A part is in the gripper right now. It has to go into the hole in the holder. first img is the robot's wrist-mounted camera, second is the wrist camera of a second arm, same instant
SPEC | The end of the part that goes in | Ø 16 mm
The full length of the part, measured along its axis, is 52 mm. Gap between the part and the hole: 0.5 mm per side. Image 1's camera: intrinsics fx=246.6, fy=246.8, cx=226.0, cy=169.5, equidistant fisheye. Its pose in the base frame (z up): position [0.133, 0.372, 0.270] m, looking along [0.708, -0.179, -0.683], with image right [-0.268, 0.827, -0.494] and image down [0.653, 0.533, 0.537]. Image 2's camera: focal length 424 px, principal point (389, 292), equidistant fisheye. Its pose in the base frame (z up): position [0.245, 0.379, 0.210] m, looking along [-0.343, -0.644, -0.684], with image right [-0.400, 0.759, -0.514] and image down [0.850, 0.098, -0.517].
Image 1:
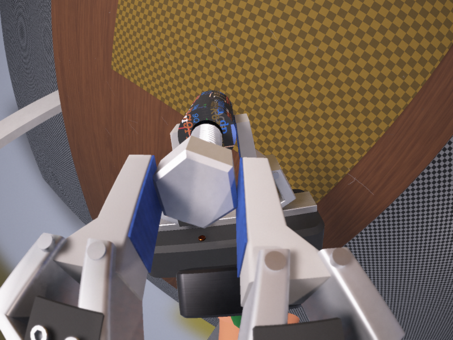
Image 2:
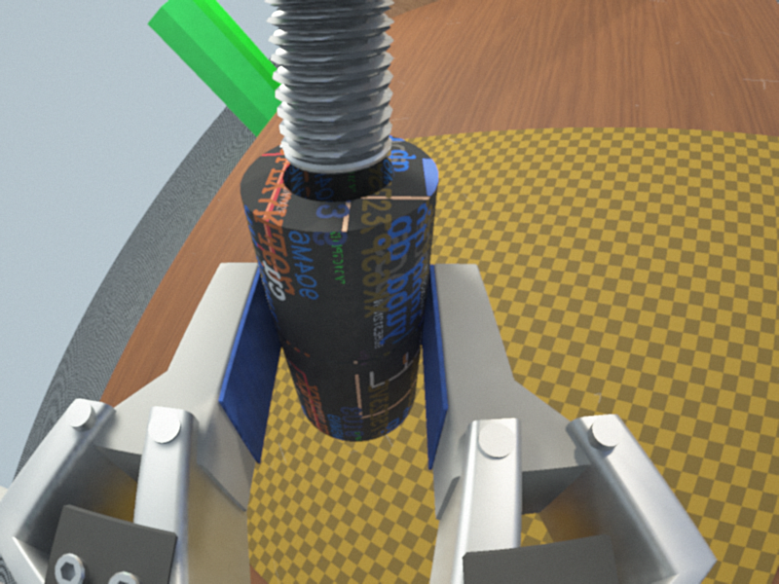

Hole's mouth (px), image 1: (206, 136)
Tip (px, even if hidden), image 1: (206, 138)
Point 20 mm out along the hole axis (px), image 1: (203, 150)
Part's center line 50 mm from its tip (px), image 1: (195, 191)
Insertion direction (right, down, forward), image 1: [-0.01, -0.44, 0.90]
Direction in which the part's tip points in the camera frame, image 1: [-0.01, -0.44, 0.90]
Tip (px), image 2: (337, 149)
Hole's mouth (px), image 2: (338, 171)
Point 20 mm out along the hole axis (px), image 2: (330, 40)
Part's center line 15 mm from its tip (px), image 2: (332, 49)
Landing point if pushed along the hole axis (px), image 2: (339, 171)
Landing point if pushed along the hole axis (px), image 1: (206, 136)
